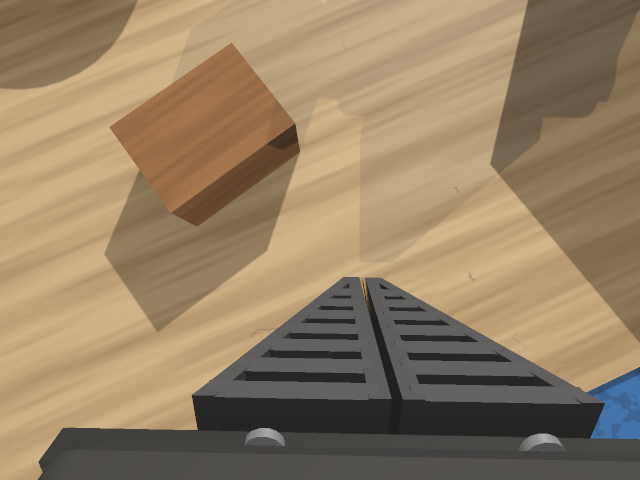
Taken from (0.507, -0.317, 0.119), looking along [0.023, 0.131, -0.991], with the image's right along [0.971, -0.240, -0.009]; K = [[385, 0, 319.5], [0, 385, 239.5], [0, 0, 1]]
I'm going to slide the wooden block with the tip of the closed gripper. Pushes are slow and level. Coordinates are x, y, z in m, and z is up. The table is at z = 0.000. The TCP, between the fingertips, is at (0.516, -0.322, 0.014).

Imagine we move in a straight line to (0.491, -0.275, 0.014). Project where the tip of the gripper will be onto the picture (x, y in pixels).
(230, 159)

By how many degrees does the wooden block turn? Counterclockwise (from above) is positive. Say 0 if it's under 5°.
0
